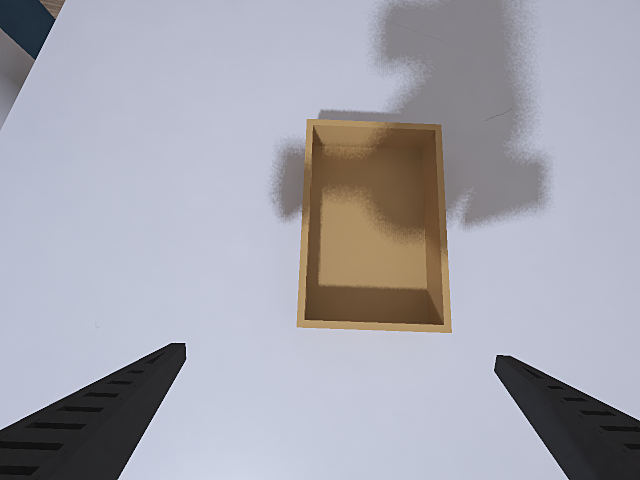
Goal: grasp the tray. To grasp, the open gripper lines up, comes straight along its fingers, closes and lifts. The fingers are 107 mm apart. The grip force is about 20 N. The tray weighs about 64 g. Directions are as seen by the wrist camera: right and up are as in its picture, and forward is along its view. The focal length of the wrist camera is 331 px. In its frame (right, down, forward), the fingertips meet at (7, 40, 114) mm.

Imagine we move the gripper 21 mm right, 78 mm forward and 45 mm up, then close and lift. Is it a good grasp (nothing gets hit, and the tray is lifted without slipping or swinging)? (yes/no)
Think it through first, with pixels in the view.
Open fingertips: (276, 227) and (460, 235)
Their height above the table: 25 mm
Way in: clear.
The fingers overlap it by 5 mm from their tips.
Width at the pads: 82 mm
Once gripped, the pads press on it head-on.
Weight: about 64 g
Center of mass: (368, 226)
The pads can hold that.
Answer: yes
